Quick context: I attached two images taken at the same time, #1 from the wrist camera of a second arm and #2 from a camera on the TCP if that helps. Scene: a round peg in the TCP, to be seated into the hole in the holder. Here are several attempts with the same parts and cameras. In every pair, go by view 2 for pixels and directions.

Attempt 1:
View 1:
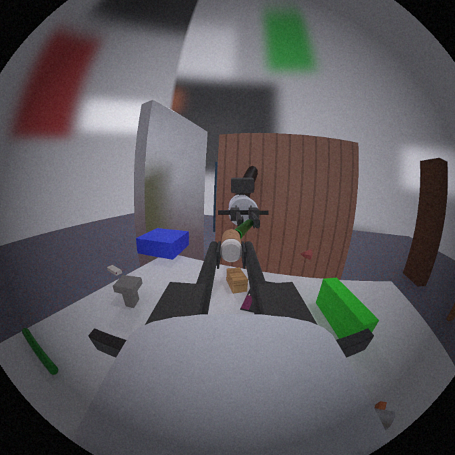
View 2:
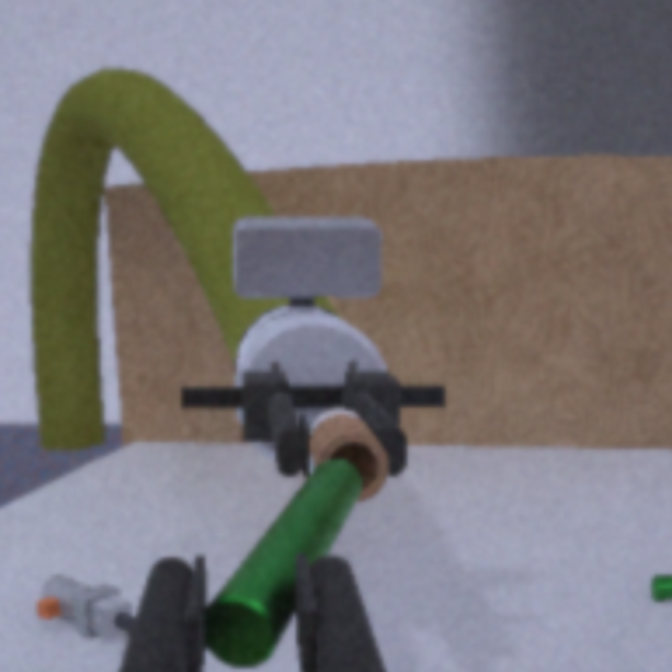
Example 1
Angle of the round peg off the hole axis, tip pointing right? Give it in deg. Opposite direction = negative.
16

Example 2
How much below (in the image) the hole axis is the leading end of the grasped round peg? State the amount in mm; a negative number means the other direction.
1.1
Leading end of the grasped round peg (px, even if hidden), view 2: (336, 483)
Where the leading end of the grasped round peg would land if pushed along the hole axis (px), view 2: (331, 472)
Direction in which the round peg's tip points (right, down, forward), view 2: [0.28, -0.26, 0.92]

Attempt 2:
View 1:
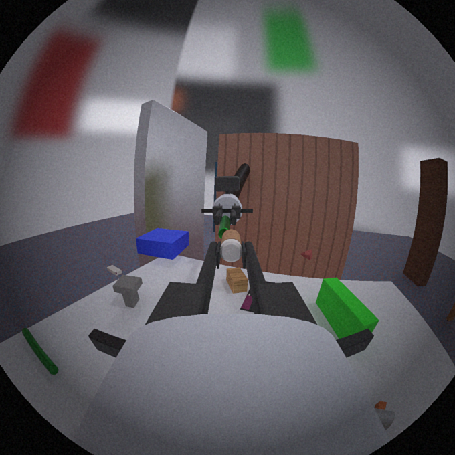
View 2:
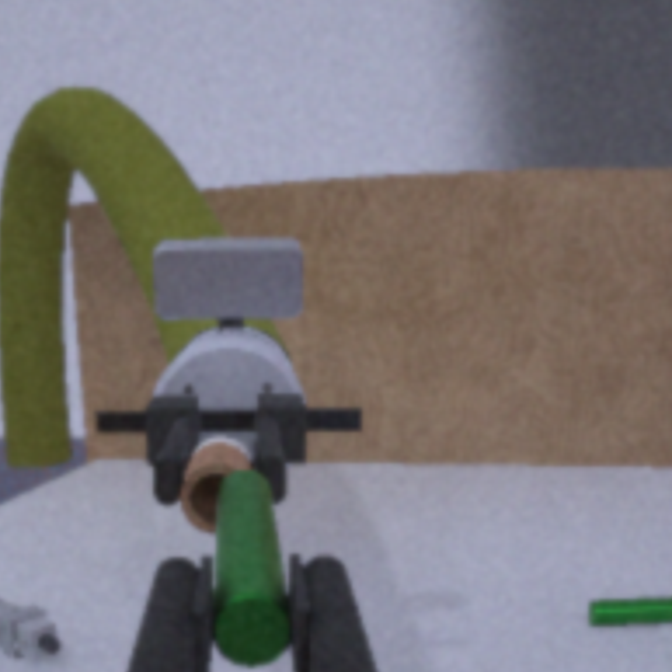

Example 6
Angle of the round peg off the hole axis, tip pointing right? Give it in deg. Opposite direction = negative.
-1

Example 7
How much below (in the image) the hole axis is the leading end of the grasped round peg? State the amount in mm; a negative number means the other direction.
-2.9
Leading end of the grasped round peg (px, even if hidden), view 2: (244, 494)
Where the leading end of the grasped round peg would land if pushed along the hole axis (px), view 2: (244, 489)
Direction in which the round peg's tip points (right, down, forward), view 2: [-0.01, -0.22, 0.97]

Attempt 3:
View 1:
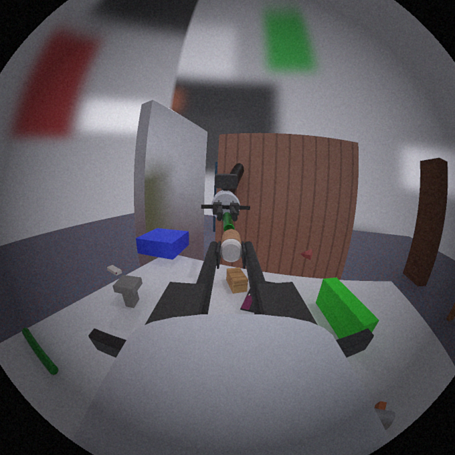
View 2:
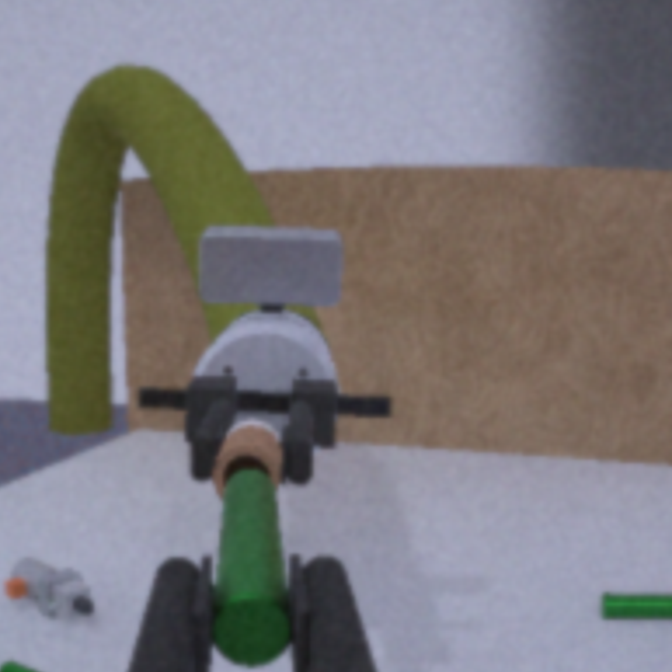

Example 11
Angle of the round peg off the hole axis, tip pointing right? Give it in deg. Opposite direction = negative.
-3

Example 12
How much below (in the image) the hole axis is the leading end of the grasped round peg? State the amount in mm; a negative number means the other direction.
-2.5
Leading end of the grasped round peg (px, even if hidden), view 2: (250, 494)
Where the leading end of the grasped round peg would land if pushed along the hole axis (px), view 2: (254, 470)
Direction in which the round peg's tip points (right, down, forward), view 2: [0.01, -0.22, 0.97]
